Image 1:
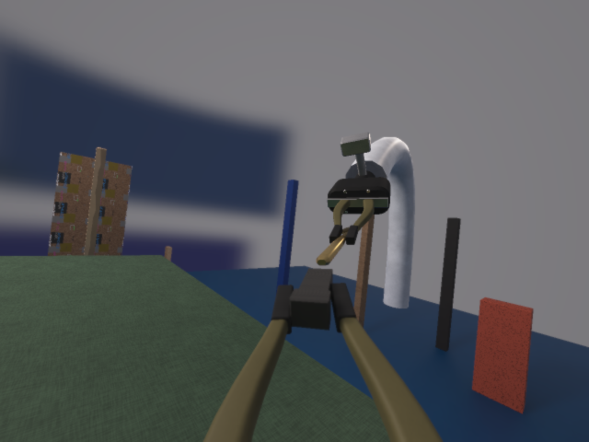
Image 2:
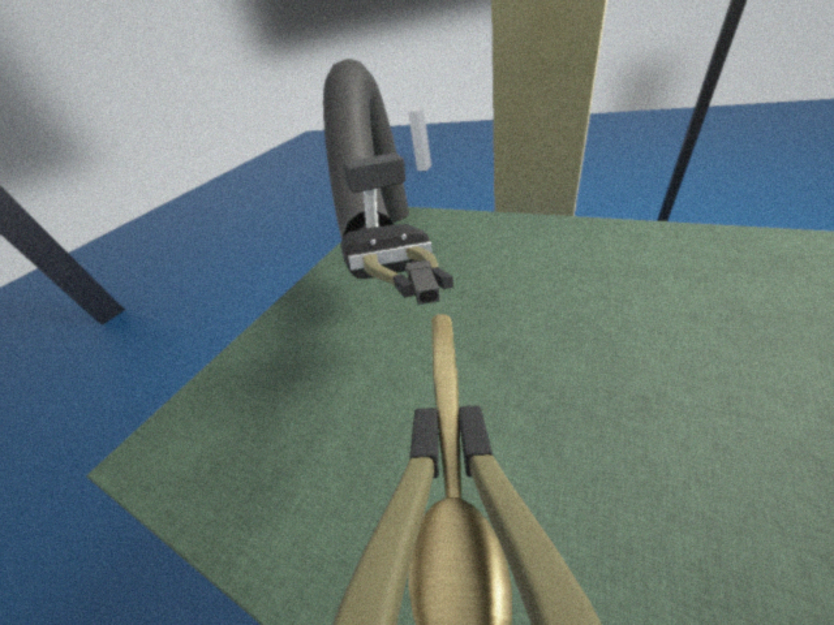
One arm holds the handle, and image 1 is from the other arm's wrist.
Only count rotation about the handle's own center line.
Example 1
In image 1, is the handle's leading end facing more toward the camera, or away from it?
toward
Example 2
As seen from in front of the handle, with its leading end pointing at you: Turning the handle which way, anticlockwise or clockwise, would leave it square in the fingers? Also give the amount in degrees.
clockwise, 9°
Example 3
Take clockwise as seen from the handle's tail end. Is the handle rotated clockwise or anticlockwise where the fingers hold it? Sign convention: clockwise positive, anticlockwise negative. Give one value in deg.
9
